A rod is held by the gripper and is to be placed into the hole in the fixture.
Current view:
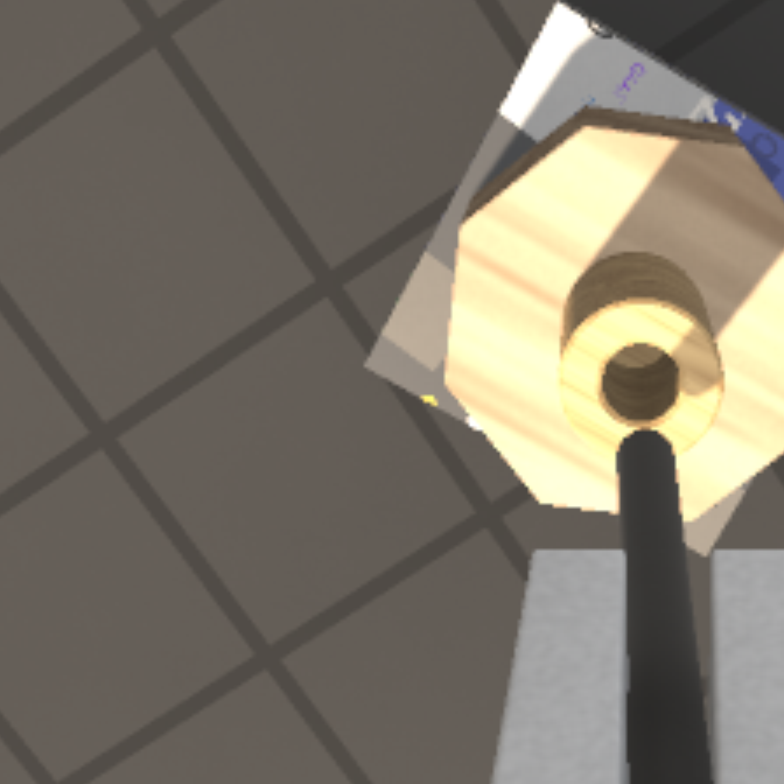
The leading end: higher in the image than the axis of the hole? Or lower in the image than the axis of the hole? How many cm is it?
lower, 0.42 cm
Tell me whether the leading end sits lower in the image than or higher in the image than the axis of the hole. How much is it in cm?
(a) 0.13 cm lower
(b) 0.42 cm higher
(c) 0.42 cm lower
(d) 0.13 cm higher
c
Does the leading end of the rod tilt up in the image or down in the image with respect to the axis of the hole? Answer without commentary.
up
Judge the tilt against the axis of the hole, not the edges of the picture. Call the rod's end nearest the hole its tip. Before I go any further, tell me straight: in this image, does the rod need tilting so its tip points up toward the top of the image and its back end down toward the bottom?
No
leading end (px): (645, 457)
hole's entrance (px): (641, 383)
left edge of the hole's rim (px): (601, 384)
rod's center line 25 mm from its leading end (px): (653, 557)
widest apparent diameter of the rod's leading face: 59 px
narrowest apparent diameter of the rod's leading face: 56 px
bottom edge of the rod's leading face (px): (645, 485)
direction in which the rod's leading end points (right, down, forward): [-0.03, -0.42, 0.91]
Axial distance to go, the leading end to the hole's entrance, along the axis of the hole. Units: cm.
Unclear from nearly end-on: probably 0.00 to 1.70 cm. A look from the side would help.
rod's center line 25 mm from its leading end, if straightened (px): (654, 534)
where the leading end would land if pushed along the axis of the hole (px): (642, 433)
